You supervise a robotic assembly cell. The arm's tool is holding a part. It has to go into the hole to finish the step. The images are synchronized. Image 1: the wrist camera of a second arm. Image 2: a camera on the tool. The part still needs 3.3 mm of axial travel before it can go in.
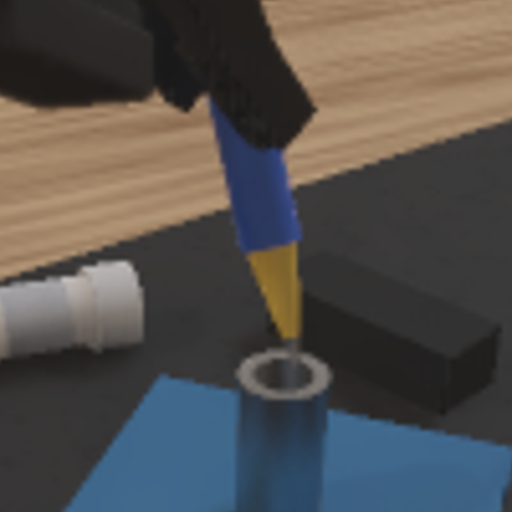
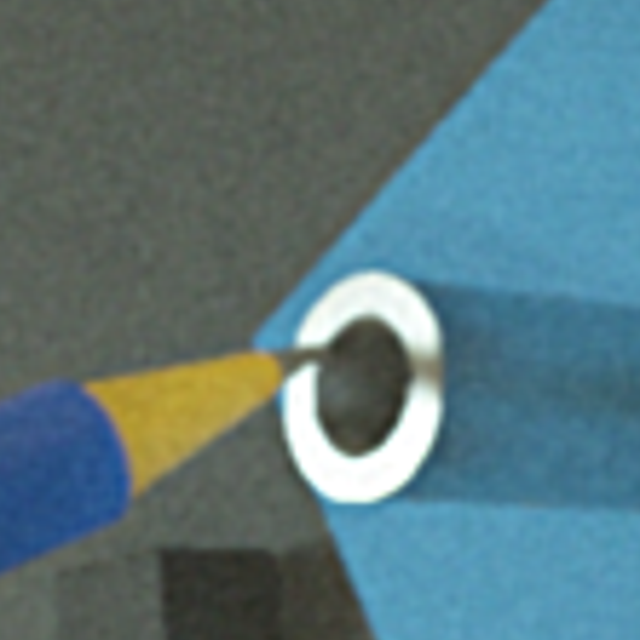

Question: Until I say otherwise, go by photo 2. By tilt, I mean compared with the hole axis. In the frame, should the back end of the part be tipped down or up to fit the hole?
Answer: up
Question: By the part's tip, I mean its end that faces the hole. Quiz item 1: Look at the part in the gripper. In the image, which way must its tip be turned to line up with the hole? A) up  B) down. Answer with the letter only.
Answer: B
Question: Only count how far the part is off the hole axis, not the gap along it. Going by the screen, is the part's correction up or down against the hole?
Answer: The correction is down on the screen.
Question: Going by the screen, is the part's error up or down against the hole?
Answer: The error is up on the screen.
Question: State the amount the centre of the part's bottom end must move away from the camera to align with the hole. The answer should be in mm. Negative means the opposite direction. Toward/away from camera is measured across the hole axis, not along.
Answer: -1.1
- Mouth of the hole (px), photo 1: x=284, y=374
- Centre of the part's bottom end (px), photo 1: x=297, y=366
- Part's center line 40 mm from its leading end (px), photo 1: x=253, y=165
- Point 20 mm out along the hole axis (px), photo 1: x=288, y=286
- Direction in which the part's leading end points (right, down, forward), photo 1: [0.23, 0.95, 0.21]
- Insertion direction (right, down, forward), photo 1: [0.02, 0.85, 0.53]
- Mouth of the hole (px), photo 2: x=360, y=387
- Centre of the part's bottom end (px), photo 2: x=324, y=347
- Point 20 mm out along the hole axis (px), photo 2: x=155, y=370
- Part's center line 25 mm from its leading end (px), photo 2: x=77, y=454
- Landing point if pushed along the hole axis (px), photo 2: x=355, y=350
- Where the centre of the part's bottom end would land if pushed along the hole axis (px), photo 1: x=296, y=380
